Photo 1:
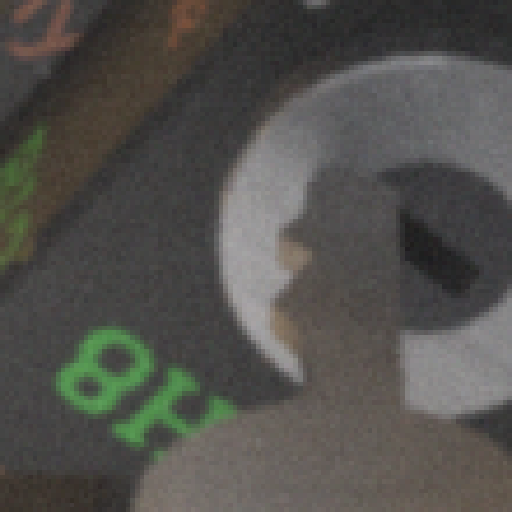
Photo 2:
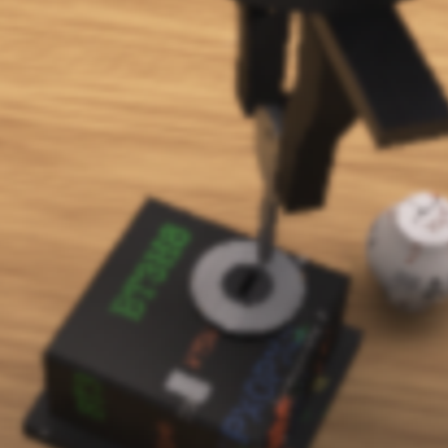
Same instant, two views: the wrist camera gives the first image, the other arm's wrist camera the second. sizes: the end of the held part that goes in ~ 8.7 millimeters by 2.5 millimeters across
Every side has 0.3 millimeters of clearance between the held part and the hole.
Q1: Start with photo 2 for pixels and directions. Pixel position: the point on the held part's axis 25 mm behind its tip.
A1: [269, 198]
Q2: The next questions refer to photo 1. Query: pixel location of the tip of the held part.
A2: [334, 183]
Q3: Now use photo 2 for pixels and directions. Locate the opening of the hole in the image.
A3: [247, 284]
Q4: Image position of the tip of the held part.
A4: [262, 258]
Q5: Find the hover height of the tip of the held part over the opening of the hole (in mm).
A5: 1.1
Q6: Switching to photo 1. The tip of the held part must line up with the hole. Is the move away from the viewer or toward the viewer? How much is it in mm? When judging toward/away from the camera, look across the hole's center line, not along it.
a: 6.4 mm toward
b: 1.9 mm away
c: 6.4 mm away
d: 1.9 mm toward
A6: c
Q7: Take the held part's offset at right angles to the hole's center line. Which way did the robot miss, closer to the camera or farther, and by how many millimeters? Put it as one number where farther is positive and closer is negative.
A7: -6.4 mm
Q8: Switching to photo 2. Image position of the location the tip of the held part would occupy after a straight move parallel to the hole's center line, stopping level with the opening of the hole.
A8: [262, 261]
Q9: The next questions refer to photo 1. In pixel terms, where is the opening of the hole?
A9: [424, 249]
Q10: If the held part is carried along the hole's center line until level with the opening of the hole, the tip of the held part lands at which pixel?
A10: [334, 175]
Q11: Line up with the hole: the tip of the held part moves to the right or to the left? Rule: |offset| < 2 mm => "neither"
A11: Right
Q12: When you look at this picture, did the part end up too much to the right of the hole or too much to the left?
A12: left
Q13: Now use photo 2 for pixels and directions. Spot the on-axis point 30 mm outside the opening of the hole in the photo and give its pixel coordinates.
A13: [254, 212]
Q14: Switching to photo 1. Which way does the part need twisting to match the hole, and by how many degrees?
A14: Clockwise, 41°
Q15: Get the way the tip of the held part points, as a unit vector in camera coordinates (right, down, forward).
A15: [0.00, -0.64, 0.77]
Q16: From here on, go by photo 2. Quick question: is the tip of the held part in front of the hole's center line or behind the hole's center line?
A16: Behind
